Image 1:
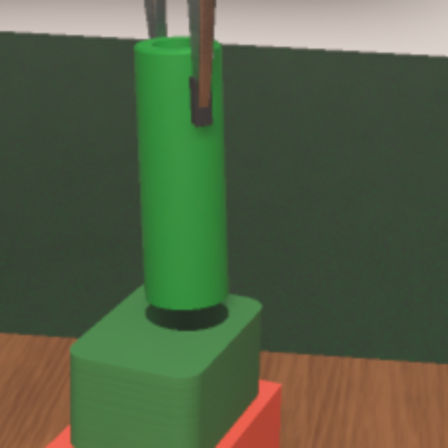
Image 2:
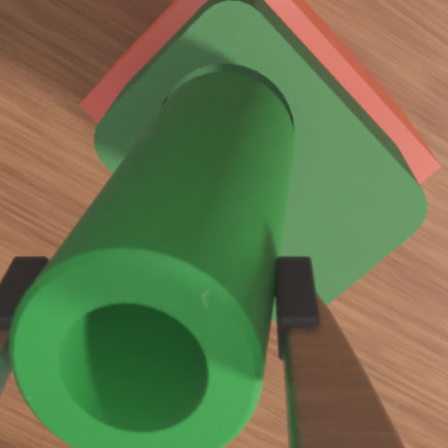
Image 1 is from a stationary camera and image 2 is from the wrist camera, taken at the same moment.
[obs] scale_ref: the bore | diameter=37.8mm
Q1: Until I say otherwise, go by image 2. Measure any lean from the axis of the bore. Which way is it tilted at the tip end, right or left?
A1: right
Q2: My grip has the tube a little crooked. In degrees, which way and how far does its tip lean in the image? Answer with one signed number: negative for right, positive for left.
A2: -5°
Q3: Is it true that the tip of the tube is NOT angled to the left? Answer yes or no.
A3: yes
